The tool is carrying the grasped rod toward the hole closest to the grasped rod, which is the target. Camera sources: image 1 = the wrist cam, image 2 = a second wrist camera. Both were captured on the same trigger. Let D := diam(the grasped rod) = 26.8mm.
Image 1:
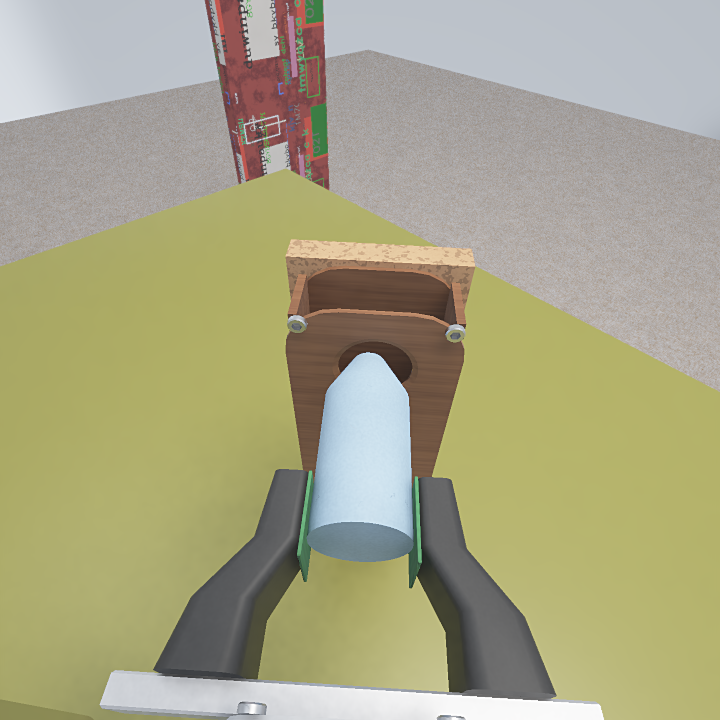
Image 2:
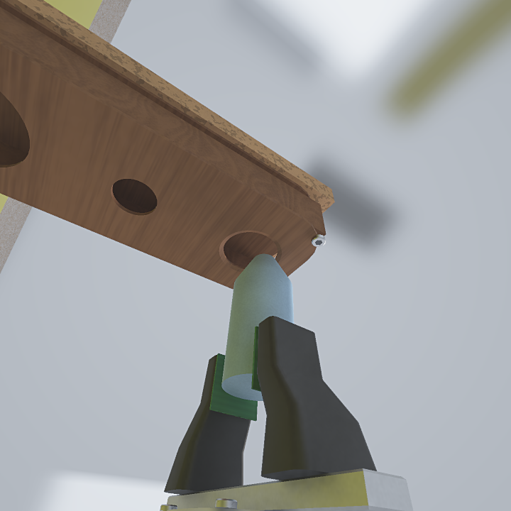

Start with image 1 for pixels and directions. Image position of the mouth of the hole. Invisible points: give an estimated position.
[374, 370]
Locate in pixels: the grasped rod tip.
[368, 363]
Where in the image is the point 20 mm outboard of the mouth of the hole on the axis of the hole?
[372, 414]
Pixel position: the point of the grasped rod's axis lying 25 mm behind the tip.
[365, 424]
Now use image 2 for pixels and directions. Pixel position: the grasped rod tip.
[264, 261]
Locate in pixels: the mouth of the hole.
[250, 253]
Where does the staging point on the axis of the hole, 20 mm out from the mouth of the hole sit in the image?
[248, 285]
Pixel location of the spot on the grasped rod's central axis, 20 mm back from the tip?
[262, 294]
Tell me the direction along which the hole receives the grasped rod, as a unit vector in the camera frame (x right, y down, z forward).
[0.03, -0.73, 0.68]
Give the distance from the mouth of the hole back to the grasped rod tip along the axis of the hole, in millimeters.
3.5
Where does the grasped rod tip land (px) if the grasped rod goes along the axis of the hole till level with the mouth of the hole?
[264, 256]
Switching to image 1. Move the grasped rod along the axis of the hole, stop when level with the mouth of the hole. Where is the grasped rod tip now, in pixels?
[369, 356]
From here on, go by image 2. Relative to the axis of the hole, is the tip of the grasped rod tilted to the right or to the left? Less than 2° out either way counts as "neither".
neither
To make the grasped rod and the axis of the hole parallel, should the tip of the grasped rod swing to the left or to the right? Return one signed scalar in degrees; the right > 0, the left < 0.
-1
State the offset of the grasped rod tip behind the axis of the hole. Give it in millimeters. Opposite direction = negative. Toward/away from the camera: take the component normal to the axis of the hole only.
1.8
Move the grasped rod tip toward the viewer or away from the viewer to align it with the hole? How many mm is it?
1.8 mm toward
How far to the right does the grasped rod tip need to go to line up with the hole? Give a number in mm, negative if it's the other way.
-7.0
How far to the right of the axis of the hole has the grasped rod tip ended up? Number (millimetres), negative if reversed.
7.0
